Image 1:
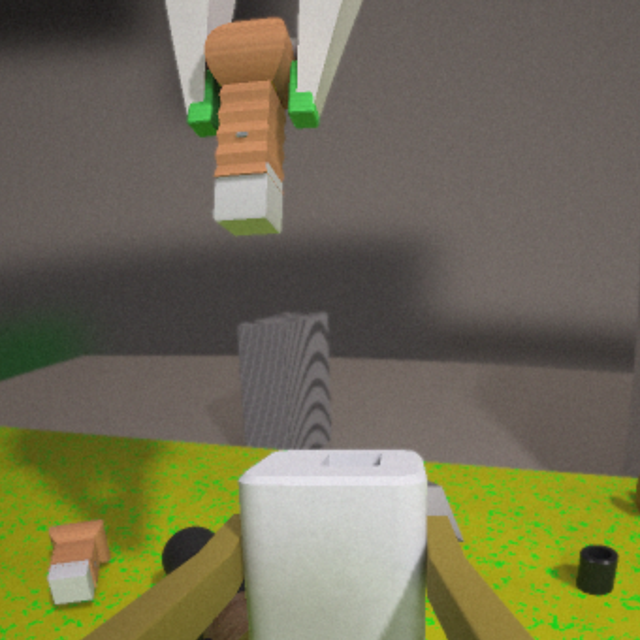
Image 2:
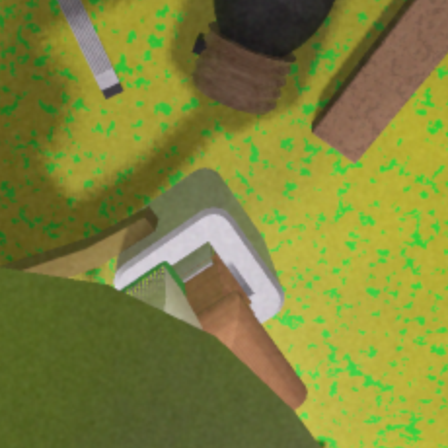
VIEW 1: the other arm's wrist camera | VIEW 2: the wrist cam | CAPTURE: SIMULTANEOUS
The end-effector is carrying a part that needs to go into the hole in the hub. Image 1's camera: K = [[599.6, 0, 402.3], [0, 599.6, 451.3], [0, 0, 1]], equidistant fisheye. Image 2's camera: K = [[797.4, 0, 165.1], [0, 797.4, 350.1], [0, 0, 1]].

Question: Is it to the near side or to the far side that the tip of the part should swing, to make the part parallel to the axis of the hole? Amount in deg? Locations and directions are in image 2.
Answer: 0 degrees

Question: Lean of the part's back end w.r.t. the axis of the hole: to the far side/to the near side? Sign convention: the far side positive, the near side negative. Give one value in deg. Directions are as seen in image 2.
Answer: 0

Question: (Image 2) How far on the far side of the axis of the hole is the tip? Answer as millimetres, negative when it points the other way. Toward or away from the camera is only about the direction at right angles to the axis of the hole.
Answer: -28.2

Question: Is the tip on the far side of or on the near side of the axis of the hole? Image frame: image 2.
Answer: Near side

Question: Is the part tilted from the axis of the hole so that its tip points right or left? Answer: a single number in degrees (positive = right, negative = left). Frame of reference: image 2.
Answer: 0

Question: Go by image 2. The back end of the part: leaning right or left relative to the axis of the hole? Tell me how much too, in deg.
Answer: 0 degrees

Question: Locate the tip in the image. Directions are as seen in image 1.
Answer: (249, 227)

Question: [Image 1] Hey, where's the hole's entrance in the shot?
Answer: (352, 458)

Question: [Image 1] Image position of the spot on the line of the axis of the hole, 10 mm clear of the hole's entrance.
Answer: (352, 419)

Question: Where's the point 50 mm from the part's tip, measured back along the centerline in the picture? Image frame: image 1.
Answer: (257, 63)

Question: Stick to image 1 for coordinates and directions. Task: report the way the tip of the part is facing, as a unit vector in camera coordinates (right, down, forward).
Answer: [0.00, 0.99, 0.14]

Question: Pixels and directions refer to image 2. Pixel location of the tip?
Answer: (189, 285)

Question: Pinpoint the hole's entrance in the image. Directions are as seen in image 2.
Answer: (215, 293)

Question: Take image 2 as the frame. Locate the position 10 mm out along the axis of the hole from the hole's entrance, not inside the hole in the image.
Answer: (218, 306)

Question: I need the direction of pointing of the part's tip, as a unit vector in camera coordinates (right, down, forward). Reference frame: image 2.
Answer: [-0.01, -0.44, 0.90]

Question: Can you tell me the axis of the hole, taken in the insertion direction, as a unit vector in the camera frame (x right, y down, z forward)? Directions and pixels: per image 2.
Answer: [-0.01, -0.44, 0.90]

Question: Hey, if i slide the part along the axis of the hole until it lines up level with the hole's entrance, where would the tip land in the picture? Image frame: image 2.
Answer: (182, 210)

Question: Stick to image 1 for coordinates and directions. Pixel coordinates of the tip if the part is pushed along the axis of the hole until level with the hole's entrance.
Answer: (250, 454)
